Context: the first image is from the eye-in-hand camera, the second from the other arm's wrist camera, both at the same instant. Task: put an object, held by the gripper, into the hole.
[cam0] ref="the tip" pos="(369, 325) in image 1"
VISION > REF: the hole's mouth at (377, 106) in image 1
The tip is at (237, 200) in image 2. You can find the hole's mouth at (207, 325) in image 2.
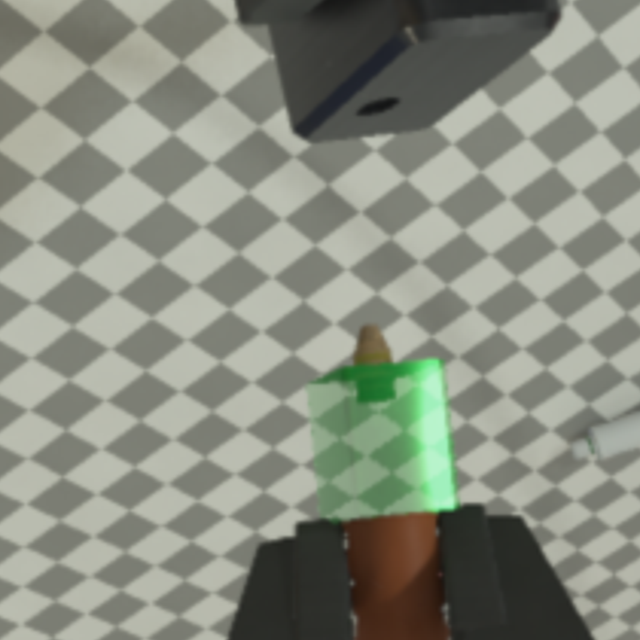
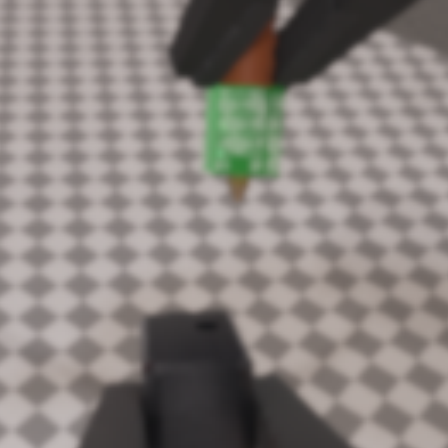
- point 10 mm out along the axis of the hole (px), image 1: (398, 198)
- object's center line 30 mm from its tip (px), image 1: (399, 611)
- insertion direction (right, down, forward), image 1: [-0.22, -0.97, 0.02]
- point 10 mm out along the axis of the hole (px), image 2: (204, 272)
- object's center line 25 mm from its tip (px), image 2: (246, 59)
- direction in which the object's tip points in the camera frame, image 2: [-0.04, 0.99, 0.12]
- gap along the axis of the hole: 22.8 mm
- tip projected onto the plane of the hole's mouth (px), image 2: (242, 323)
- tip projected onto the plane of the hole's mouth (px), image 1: (320, 113)
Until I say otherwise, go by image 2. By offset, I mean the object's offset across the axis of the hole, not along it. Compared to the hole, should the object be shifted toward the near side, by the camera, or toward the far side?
Toward the near side, 0.9 mm.
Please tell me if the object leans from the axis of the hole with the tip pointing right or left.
left
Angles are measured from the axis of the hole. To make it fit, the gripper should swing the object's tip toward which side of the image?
Right
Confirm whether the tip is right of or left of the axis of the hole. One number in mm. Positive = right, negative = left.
+6.5
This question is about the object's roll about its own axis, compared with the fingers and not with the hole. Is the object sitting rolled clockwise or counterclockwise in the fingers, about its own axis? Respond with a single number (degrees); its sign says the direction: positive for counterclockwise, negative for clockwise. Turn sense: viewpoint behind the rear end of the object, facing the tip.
-19
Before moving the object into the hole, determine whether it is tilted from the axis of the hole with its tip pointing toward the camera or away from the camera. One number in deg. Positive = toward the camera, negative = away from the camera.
+4
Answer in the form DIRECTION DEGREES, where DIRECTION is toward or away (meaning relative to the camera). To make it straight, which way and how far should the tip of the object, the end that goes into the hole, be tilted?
away 4
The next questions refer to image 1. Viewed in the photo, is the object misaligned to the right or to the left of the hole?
Left
